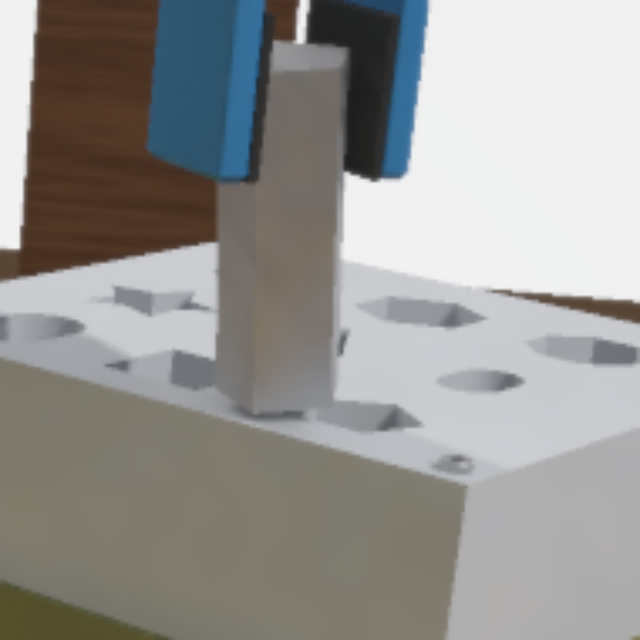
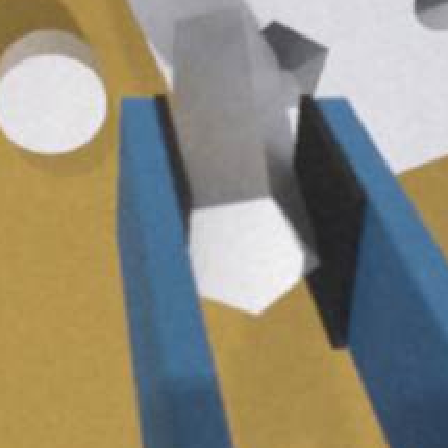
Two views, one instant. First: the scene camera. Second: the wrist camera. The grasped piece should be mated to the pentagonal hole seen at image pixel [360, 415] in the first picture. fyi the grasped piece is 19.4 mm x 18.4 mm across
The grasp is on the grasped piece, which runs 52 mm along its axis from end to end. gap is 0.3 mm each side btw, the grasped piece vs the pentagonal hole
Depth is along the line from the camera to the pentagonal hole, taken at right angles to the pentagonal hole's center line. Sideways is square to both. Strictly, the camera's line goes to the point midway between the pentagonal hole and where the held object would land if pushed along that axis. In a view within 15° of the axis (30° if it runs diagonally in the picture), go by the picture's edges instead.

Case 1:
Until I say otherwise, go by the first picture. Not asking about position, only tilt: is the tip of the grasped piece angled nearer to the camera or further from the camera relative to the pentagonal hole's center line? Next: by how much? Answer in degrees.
7 degrees further
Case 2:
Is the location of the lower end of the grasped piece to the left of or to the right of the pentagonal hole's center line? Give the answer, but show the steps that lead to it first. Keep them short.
Tip at x=281, y=392, pentagonal hole at x=360, y=415
Gap along the axis ≈ 2.9 mm
Pushed straight in, it lands at x=279, y=410
Its miss has a component of 81.4 px to the left
Scale that way ≈ 6.46 px/mm
Offset = 81.4 / 6.46 = 12.6 mm
=> left
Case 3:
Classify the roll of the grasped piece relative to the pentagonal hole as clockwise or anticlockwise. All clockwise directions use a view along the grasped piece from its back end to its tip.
clockwise
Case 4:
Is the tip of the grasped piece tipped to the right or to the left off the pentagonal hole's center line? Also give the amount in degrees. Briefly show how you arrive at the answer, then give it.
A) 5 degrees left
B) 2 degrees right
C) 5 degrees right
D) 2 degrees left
Tip at x=281, y=392
50 mm back along its center line: x=288, y=70
If it were straight, that would be at x=317, y=63
The difference has a component of 27.7 px to the left
At about 6.83 px/mm, that's 27.7 / 6.83 = 4.1 mm
Its back end leans asin(4.1 / 50) = 5° that way, so its tip points to the right
=> C
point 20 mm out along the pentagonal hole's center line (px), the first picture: x=376, y=288
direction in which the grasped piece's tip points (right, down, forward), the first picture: [0.04, 0.88, 0.48]
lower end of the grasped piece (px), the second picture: x=219, y=51
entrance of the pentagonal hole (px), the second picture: x=276, y=70
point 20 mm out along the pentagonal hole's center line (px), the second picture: x=305, y=128
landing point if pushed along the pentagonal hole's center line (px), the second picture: x=216, y=44
